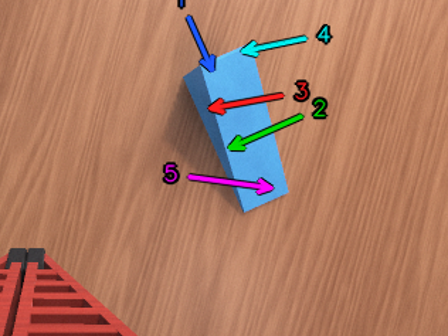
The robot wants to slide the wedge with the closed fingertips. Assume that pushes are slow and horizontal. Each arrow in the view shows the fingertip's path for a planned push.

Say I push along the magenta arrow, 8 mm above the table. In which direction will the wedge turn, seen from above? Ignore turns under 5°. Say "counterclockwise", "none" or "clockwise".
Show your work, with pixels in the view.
The push goes from (189, 176) to (270, 187).
In the view, it goes mostly right.
The center of mass is at (233, 112). Projected to the push's height, it's at (229, 113).
The push's line passes below the center of mass.
Pushing right, below the center of mass, turns it counterclockwise.
Answer: counterclockwise
